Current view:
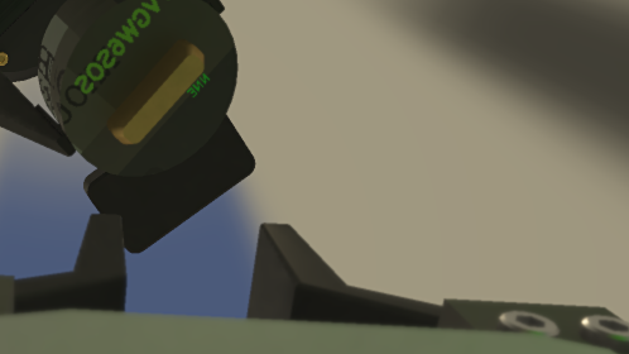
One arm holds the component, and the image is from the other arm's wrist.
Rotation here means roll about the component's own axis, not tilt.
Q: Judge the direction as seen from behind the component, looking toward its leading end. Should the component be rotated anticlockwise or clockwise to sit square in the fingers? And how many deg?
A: Anticlockwise, 7 deg
